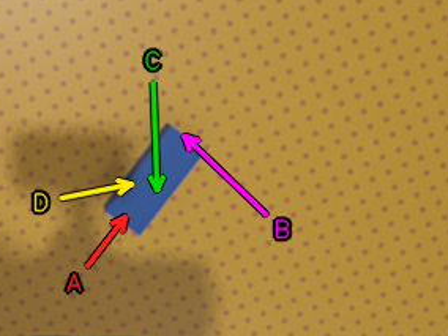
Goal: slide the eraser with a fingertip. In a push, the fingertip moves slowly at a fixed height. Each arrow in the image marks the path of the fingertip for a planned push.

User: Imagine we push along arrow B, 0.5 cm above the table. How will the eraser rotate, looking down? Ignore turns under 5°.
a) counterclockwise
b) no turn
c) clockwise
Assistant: a
